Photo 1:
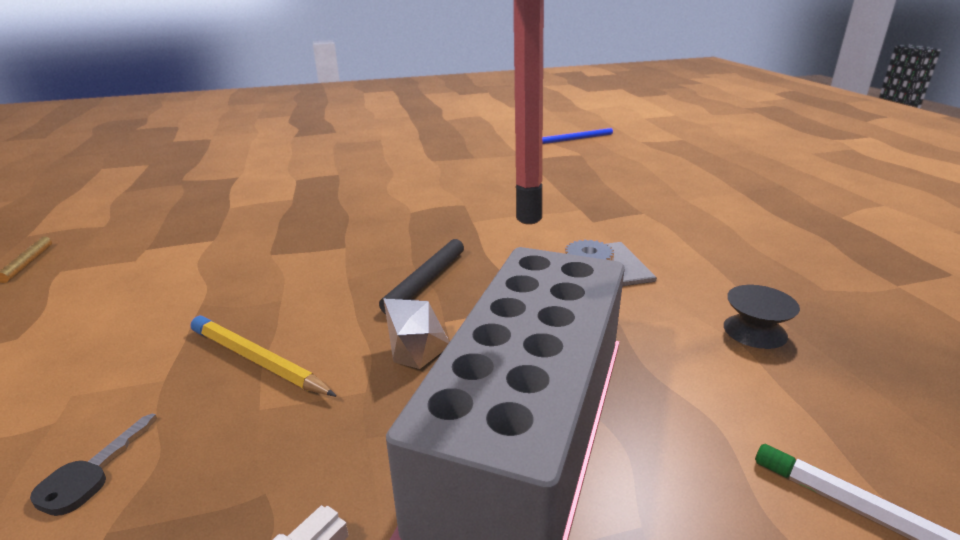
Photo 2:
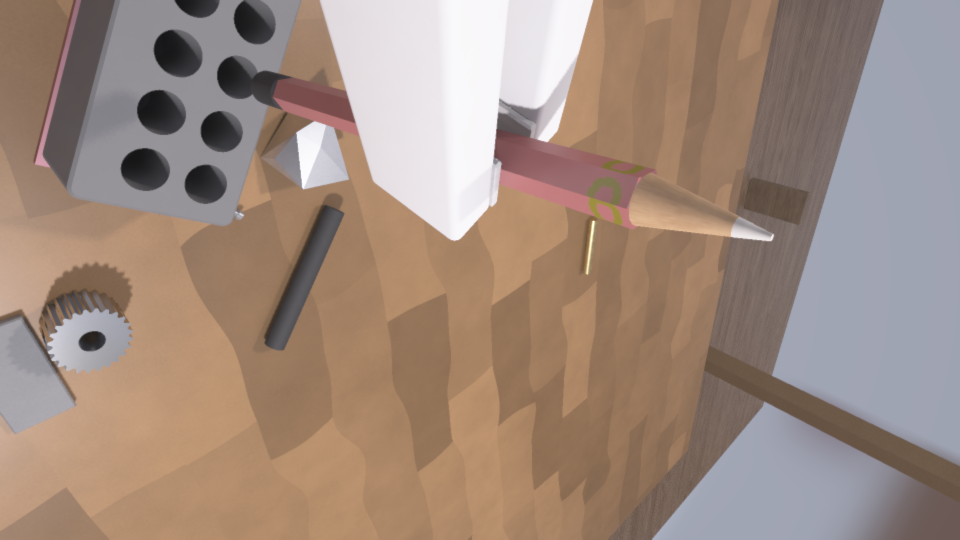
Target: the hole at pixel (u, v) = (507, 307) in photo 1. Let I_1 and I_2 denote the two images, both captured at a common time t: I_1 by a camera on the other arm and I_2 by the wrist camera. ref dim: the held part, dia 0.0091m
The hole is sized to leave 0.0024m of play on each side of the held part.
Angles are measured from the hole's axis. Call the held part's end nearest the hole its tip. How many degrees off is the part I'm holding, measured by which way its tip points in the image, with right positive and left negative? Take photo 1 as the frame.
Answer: 2°
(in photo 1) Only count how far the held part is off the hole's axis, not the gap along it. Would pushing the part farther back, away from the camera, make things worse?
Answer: No
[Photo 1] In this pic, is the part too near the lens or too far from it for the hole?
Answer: Too near
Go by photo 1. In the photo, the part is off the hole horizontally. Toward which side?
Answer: The right side
